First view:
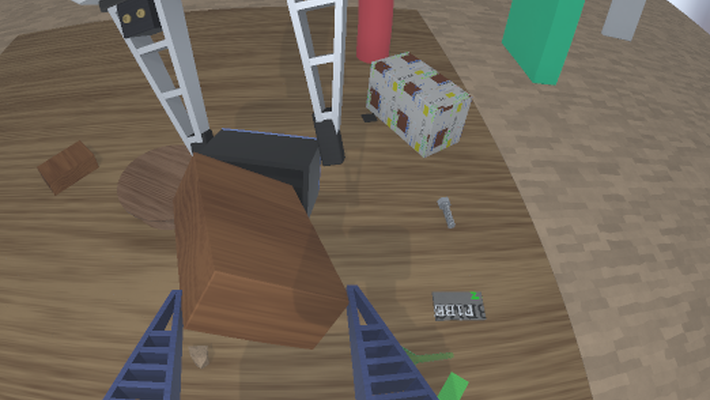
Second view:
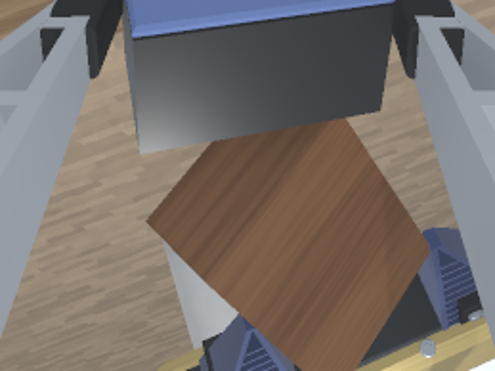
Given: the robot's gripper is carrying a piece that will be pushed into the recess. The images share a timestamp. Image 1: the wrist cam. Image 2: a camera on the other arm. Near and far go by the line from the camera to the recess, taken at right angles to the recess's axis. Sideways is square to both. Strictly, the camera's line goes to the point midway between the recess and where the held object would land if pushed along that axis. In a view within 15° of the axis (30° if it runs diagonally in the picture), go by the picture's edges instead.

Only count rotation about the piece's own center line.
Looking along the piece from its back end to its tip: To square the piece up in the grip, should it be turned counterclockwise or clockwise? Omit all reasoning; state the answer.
Counterclockwise

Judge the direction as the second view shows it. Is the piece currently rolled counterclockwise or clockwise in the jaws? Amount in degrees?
Counterclockwise, 28°

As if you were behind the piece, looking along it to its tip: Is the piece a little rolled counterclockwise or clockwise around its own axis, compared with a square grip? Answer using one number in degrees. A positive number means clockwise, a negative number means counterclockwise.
+28

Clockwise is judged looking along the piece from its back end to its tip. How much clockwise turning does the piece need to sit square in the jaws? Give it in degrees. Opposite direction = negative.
-28
